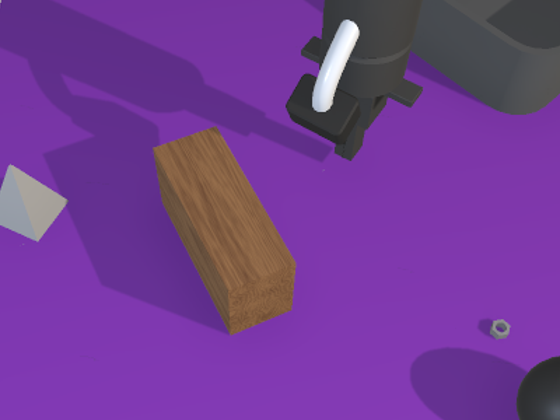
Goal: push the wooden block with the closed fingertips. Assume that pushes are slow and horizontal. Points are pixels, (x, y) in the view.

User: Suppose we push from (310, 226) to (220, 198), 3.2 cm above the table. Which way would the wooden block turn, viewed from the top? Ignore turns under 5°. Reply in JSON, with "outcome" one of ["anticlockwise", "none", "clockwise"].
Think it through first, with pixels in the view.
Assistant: In the view, it goes mostly left.
The center of mass is at (223, 230).
The push's line passes above the center of mass.
Pushing left, above the center of mass, turns it counterclockwise.
Answer: {"outcome": "anticlockwise"}
